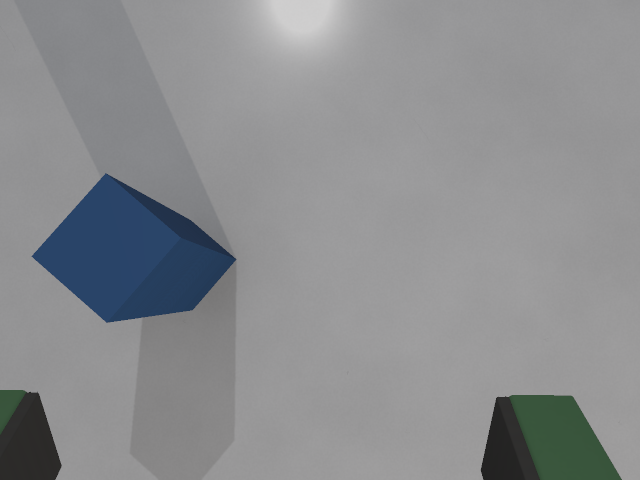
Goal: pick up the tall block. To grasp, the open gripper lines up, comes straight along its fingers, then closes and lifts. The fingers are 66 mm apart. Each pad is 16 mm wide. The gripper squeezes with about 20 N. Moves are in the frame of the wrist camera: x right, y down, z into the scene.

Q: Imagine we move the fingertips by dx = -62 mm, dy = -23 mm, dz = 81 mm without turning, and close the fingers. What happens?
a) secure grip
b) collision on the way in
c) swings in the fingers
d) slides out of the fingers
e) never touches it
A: b

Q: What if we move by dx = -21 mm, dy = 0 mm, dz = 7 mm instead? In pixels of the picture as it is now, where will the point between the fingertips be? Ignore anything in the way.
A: (142, 418)

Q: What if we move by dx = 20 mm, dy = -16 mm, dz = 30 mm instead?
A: (379, 302)

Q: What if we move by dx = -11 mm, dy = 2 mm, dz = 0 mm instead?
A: (199, 446)
